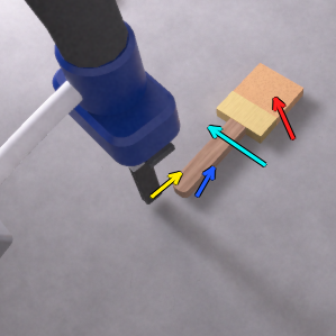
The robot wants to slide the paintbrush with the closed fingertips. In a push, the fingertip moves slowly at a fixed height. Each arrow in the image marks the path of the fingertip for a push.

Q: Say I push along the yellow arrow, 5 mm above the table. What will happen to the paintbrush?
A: It slides along with almost no turn.
